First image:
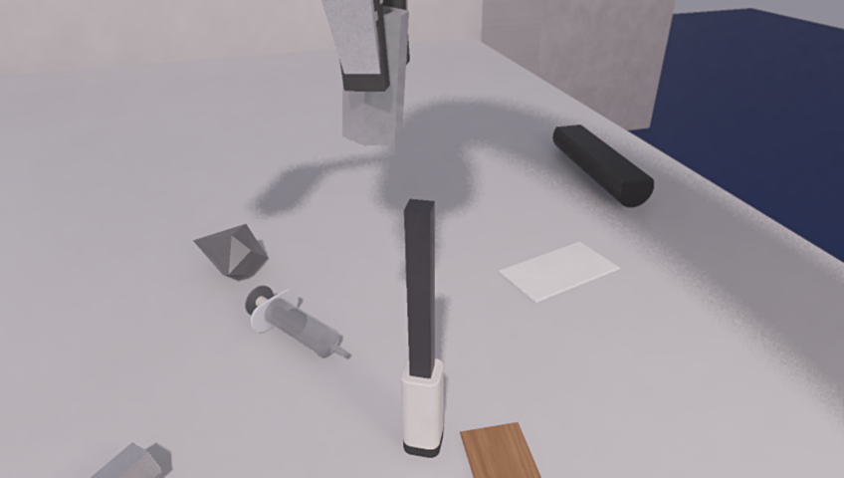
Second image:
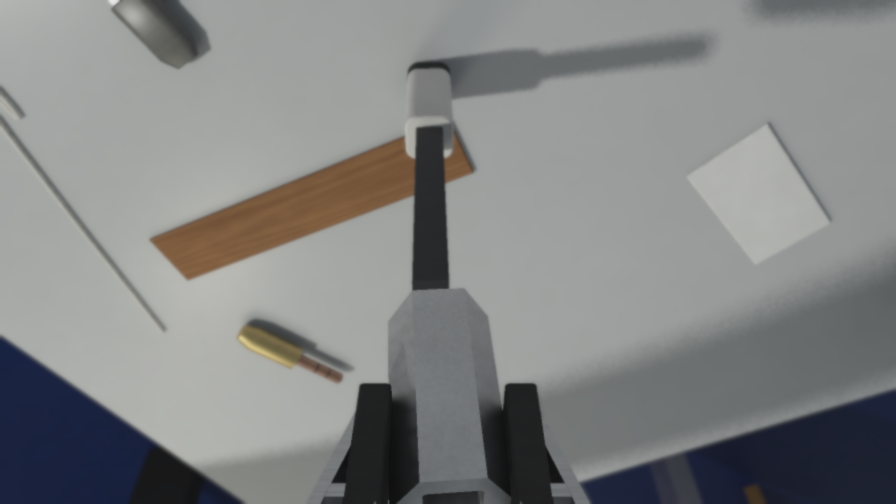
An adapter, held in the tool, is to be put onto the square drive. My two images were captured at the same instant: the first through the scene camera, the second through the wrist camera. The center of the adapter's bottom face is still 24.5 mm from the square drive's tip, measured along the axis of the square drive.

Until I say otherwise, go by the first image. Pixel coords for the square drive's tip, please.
(419, 205)
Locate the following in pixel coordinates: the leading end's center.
(372, 135)
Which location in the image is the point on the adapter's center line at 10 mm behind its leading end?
(373, 107)
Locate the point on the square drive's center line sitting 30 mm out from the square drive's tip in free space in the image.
(418, 125)
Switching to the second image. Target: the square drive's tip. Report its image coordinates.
(430, 294)
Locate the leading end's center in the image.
(438, 317)
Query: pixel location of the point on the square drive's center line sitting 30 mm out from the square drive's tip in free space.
(431, 388)
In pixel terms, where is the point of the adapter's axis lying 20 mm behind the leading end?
(444, 400)
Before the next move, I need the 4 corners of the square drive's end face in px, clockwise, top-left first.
(411, 280), (449, 280), (449, 307), (412, 308)
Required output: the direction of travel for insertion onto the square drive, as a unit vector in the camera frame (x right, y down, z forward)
[-0.03, -0.63, 0.77]
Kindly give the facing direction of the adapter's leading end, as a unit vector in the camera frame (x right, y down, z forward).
[-0.07, -0.69, 0.72]
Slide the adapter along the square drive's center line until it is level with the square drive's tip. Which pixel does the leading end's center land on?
(436, 244)
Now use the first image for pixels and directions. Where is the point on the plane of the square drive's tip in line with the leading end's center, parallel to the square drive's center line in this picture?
(376, 199)
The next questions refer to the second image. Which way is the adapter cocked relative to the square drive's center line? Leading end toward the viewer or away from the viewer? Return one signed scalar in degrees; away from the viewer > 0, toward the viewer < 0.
-4
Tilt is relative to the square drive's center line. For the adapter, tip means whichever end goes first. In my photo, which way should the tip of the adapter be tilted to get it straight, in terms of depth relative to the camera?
Away from the camera
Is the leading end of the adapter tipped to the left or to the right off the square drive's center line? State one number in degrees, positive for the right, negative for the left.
-3
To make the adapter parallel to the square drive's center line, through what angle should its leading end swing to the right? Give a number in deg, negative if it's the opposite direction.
3
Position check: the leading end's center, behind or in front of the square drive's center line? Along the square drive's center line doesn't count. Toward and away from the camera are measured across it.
in front
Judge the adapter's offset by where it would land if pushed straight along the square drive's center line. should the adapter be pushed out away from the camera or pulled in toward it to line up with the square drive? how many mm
pushed out away from the camera, 16.3 mm
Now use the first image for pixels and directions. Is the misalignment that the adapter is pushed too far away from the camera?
Yes
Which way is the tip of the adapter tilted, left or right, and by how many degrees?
Left, 5 degrees
